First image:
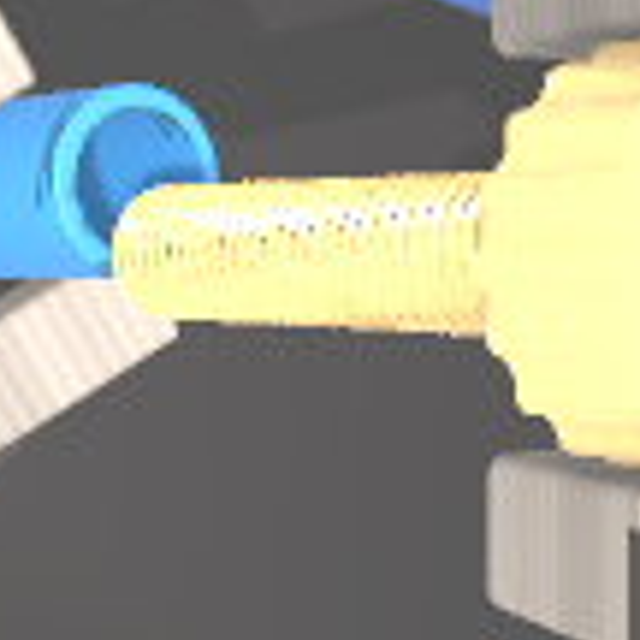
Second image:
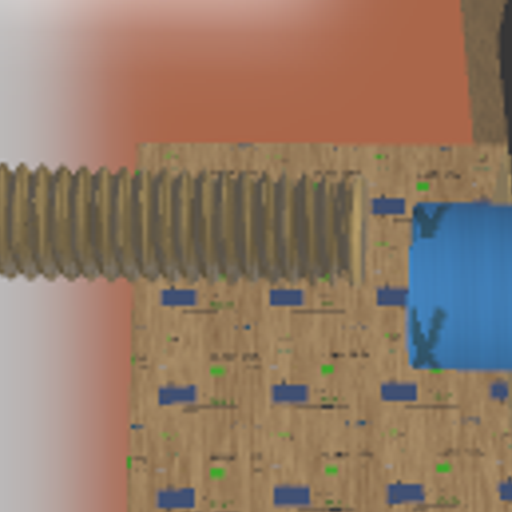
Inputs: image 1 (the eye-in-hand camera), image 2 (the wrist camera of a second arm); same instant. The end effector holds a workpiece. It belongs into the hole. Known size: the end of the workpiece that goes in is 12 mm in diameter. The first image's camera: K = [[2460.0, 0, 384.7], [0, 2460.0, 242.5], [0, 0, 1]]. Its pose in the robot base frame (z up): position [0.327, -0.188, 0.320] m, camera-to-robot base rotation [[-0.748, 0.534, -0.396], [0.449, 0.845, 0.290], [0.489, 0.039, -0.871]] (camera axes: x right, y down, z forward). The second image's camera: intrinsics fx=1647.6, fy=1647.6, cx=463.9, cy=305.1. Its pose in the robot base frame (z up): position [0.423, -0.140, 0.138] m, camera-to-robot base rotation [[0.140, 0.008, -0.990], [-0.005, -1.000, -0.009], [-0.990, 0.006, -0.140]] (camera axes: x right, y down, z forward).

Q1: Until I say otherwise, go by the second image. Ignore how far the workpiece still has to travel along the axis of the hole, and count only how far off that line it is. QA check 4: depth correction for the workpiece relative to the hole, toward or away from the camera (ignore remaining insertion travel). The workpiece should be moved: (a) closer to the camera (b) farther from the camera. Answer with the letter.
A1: b
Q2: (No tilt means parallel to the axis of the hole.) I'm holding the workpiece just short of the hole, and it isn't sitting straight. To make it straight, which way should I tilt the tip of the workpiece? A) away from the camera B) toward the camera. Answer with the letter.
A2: B
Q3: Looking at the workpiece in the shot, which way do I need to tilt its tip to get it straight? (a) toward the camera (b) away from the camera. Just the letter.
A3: a
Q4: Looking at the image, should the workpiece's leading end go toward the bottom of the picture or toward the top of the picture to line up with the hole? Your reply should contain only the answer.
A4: Down
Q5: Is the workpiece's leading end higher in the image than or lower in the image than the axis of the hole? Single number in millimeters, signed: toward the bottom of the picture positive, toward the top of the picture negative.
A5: -5.3
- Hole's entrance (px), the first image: (140, 180)
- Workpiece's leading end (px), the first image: (168, 251)
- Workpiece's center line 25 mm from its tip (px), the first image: (334, 252)
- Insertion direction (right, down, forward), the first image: [-0.62, 0.02, 0.79]
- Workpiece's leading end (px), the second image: (364, 231)
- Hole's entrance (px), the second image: (412, 285)
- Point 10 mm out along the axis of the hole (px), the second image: (315, 282)
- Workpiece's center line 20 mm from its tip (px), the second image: (166, 226)
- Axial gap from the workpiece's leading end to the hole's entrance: 4.8 mm
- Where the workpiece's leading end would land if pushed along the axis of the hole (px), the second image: (412, 233)
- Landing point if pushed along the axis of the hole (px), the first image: (138, 252)
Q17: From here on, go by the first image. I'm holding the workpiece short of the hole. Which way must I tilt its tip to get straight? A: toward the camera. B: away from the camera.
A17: A
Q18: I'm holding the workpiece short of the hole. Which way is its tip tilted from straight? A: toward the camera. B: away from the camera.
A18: B
